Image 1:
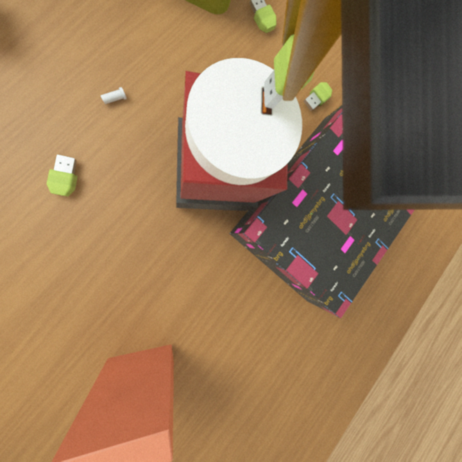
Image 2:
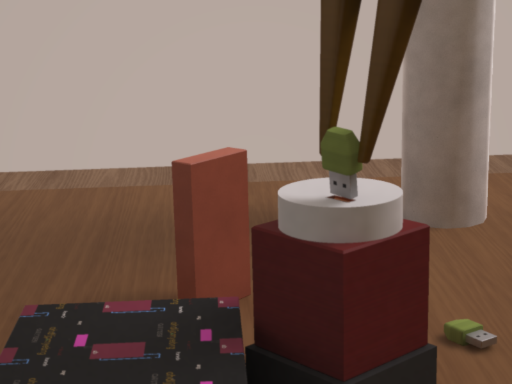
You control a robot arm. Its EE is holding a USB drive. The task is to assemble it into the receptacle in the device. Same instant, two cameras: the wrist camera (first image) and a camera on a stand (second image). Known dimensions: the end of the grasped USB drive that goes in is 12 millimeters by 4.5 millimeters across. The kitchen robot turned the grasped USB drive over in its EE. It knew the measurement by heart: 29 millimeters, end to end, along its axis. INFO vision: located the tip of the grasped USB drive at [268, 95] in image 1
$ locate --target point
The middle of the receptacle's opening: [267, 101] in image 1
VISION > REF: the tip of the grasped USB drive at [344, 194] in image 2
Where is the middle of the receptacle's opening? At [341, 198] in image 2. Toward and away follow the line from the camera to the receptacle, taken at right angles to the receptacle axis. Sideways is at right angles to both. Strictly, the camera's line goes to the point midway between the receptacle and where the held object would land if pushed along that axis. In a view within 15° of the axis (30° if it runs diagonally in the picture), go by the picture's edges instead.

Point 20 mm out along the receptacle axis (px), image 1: [285, 74]
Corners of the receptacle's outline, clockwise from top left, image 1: [262, 87], [272, 88], [272, 115], [261, 113]
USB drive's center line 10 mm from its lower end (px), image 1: [280, 81]
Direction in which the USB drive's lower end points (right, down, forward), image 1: [-0.40, 0.09, 0.91]
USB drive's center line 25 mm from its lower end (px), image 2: [340, 140]
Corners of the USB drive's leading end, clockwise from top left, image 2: [330, 193], [337, 189], [358, 196], [351, 199]
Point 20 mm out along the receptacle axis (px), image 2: [340, 153]
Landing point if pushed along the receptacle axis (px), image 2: [344, 199]
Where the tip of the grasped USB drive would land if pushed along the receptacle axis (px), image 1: [266, 97]
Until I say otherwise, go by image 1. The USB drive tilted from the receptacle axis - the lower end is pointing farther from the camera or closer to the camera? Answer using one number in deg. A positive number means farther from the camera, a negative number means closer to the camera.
-9.3
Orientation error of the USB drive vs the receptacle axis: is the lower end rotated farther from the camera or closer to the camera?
Closer
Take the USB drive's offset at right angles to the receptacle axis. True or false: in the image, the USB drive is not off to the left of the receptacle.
False
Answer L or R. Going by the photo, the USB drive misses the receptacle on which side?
L
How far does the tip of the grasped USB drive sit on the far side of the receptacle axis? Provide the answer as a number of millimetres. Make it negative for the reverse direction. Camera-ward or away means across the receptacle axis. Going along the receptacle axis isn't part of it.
+1.2
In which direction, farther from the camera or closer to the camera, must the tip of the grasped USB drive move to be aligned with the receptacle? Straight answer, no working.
Closer
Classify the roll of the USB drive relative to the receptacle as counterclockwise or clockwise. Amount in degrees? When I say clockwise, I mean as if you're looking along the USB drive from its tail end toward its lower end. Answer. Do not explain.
Counterclockwise, 1.4 degrees
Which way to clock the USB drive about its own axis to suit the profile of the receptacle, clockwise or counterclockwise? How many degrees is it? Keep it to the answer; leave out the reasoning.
Clockwise, 1.4 degrees
